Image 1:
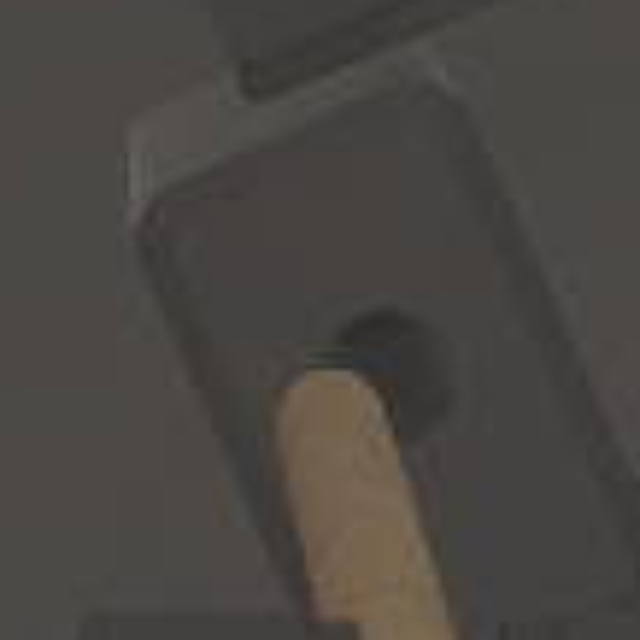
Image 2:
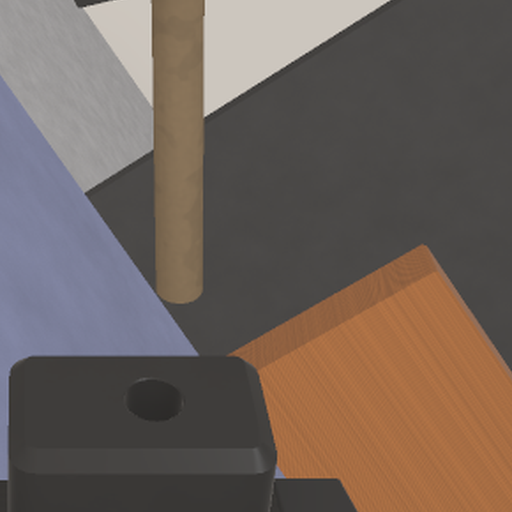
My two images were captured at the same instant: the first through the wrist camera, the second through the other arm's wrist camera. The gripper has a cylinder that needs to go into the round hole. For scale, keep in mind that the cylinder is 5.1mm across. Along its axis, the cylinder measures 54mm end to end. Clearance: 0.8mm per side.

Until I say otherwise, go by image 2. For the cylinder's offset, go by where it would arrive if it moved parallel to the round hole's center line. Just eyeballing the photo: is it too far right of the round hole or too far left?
It's too far right.
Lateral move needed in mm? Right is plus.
-1.8 mm
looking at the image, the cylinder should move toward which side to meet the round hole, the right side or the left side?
the left side
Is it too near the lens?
No
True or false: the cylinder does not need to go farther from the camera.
True
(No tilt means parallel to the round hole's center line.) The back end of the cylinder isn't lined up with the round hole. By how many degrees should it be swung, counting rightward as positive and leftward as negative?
+4°
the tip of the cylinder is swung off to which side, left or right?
right
